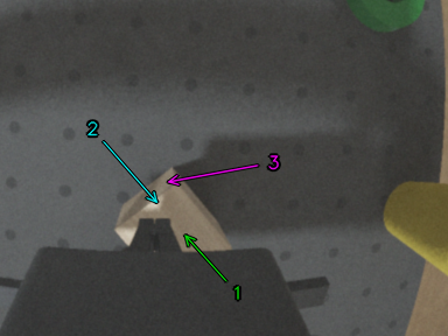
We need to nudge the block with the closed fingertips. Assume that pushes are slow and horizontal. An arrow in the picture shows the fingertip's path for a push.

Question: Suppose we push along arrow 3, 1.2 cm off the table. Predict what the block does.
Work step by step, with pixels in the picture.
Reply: The push goes from [257, 165] to [168, 181].
In the picture, it goes mostly left.
The center of mass is at [172, 225]. Projected to the push's height, it's at [171, 218].
The push's line passes above the center of mass.
Pushing left, above the center of mass, turns it counterclockwise.
Answer: It slides, and turns counterclockwise by about 40° (seen from above).
